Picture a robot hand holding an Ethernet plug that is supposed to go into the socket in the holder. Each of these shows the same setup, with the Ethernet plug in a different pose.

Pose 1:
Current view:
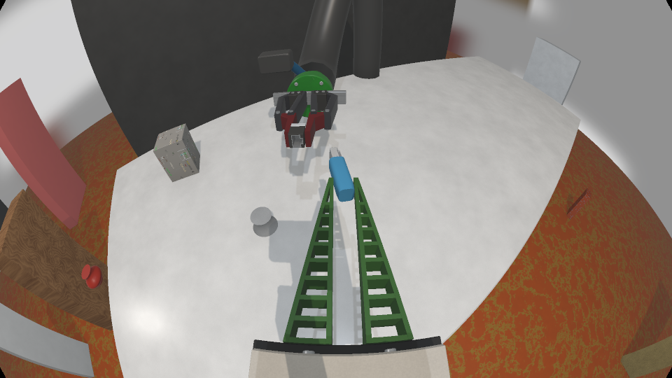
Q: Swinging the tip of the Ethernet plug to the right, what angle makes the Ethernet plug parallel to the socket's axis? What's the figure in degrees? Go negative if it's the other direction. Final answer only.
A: 11.8
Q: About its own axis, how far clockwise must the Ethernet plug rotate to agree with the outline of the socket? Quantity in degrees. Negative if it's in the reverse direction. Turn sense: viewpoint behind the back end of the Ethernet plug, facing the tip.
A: -1.5
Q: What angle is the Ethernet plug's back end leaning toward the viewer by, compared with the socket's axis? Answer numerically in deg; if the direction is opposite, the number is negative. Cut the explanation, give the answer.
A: -1.7
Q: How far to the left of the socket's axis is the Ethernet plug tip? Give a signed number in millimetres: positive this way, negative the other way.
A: -34
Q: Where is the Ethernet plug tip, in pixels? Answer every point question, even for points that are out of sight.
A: (333, 152)
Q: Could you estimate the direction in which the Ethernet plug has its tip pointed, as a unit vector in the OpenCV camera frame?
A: [-0.20, -0.70, 0.68]
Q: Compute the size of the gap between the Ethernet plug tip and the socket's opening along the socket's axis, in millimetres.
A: 12 mm

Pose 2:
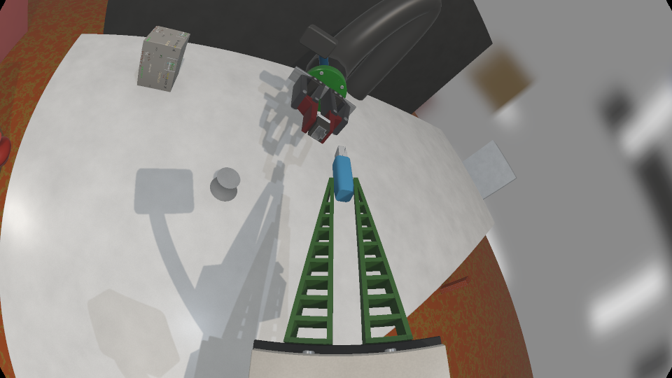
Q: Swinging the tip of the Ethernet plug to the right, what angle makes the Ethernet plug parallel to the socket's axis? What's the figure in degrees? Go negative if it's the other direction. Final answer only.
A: 3.2
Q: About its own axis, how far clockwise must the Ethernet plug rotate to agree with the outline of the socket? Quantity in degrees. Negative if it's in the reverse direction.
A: 20.7
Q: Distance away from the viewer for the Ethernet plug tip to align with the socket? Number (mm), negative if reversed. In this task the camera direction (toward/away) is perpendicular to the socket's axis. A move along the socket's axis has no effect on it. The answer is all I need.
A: -10
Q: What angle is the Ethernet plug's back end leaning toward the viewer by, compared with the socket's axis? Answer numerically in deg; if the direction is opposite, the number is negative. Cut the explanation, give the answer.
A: -5.4
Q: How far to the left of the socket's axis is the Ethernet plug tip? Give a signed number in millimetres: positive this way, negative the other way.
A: -20
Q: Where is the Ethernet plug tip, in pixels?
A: (340, 151)
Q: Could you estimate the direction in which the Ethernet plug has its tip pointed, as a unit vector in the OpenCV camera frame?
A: [-0.05, -0.74, 0.67]
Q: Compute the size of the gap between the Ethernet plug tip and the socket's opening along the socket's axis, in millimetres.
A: 12 mm

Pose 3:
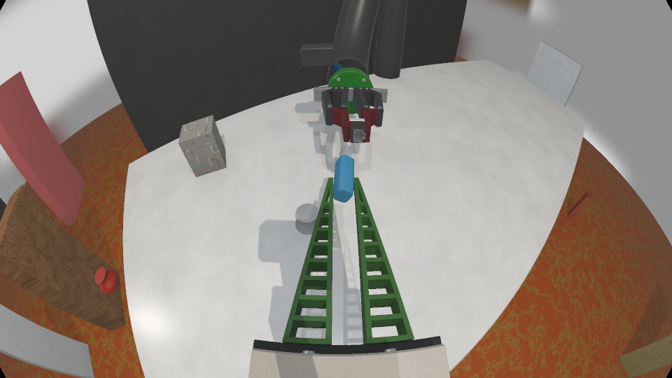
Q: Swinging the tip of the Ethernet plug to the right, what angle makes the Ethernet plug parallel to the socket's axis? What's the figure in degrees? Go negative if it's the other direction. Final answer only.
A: -4.5
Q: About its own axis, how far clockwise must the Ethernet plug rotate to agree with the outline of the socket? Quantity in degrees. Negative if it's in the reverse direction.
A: -27.2
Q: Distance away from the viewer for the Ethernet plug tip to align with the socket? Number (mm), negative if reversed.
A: -6
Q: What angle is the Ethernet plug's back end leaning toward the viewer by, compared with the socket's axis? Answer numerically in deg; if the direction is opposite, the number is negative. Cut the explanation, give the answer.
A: -6.5
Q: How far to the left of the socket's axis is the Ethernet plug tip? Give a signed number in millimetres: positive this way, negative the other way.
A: 13
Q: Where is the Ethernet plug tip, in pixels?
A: (345, 150)
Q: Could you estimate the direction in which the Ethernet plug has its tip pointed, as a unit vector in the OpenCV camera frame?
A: [0.06, -0.76, 0.65]
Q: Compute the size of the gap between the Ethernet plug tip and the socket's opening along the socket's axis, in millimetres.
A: 12 mm

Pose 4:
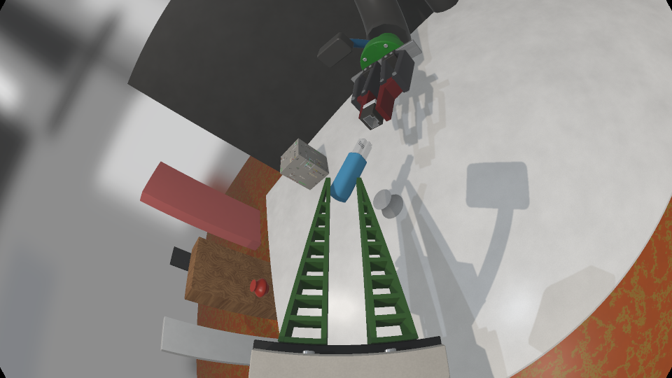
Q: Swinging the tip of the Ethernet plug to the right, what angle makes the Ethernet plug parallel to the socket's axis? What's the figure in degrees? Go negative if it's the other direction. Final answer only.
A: -13.1
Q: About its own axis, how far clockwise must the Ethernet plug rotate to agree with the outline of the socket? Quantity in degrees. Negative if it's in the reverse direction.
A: -10.9
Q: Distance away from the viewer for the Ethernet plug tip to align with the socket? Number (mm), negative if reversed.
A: -5
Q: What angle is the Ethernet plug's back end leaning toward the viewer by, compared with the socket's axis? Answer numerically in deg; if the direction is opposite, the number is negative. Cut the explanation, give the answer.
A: -16.4
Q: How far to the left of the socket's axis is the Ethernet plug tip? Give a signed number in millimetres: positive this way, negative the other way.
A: 1
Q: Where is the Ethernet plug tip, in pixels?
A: (365, 142)
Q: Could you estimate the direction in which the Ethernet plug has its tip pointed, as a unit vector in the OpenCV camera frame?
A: [0.46, -0.85, 0.25]
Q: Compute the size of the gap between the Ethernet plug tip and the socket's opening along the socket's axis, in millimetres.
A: 22 mm
